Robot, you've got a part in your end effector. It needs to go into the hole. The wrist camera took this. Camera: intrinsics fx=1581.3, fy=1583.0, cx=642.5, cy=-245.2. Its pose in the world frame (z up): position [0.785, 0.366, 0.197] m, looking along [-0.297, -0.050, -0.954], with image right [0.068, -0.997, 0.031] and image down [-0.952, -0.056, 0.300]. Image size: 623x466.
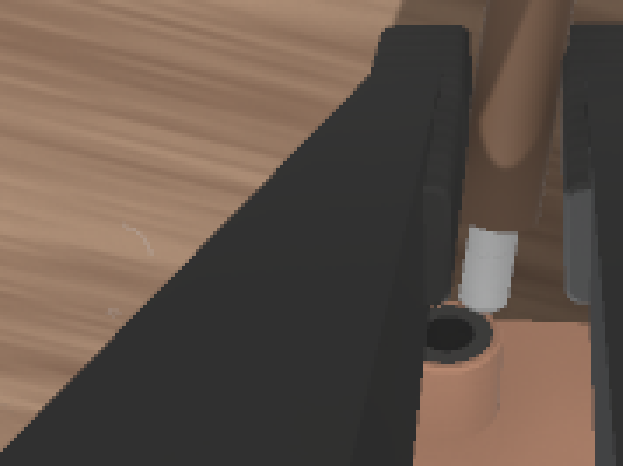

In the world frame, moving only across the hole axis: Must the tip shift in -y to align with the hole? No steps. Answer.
no

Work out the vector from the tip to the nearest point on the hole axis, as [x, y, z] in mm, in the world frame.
[0.0, 3.8, -0.4]

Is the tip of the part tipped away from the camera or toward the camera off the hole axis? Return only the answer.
toward

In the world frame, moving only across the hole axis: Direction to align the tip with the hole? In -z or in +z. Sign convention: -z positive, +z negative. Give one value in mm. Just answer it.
+0.4

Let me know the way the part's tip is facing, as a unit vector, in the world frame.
[-0.98, 0.10, 0.17]

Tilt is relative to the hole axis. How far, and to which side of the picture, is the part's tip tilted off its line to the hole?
6° to the left

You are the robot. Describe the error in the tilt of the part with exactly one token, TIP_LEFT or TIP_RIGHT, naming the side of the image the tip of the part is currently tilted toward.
TIP_LEFT

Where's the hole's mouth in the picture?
[448, 334]

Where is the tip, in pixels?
[482, 305]

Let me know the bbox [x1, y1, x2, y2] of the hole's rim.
[420, 316, 475, 351]

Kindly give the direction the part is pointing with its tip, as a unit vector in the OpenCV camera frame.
[-0.16, 0.98, 0.13]

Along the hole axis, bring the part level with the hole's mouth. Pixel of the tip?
[480, 337]

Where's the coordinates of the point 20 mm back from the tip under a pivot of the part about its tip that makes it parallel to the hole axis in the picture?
[489, 149]
